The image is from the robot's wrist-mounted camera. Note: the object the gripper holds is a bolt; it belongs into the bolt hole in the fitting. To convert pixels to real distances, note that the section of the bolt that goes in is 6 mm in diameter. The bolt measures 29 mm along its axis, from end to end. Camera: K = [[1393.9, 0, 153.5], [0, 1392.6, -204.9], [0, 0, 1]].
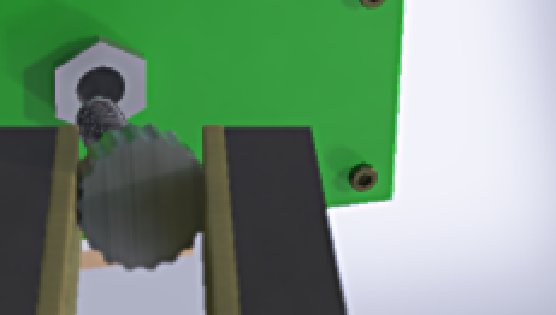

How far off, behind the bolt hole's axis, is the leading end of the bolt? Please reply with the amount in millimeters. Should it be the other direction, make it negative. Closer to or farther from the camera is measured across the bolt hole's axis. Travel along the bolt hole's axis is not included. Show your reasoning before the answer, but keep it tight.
Tip at (98, 119), bolt hole at (100, 88)
Gap along the axis ≈ 10.8 mm
Pushed straight in, it lands at (84, 77)
Its miss has a component of 16.5 px toward the viewer
Scale that way ≈ 6.59 px/mm
Offset = 16.5 / 6.59 = 2.5 mm
Answer: -2.5
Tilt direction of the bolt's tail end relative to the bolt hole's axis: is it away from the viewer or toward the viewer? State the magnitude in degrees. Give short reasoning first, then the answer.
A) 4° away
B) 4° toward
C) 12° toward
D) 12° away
If it were straight, the bolt would be seen about 32° from end-on
It's seen about 20° from end-on
Its tail end leans 32 - 20 = 12° toward the viewer, so its tip points away from the viewer
Answer: C
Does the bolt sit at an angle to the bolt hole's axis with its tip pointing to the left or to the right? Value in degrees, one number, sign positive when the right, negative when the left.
-4
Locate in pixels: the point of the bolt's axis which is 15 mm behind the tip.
(120, 159)
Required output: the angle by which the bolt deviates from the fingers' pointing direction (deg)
18
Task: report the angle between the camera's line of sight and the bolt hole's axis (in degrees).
31
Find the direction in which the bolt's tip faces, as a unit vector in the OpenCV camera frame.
[-0.21, -0.08, 0.97]
